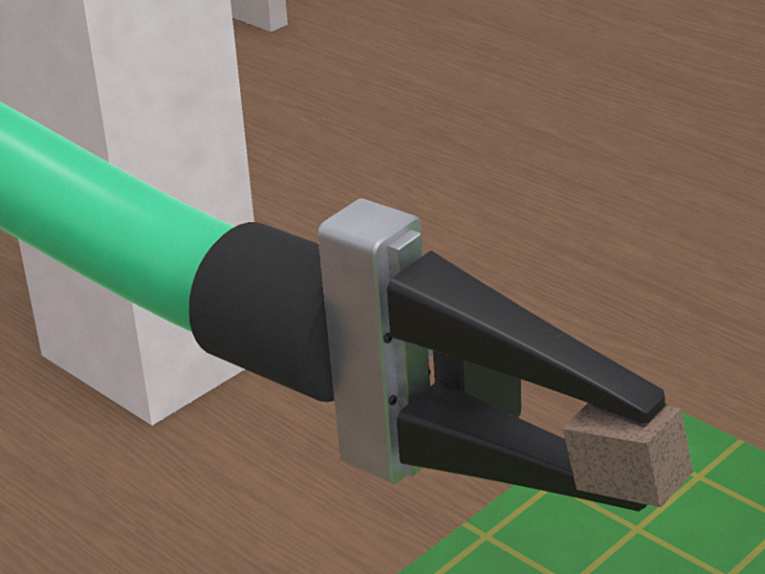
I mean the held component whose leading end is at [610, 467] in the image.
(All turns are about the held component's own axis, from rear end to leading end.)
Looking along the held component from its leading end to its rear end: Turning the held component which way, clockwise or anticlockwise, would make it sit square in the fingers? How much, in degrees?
12° clockwise

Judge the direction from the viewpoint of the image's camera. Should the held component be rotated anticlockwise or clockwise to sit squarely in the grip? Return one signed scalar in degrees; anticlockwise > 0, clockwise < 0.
-12

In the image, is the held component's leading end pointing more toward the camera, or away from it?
toward

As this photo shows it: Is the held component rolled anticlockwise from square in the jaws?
yes

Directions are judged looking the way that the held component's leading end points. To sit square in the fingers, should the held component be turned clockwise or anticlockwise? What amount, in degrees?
12° anticlockwise
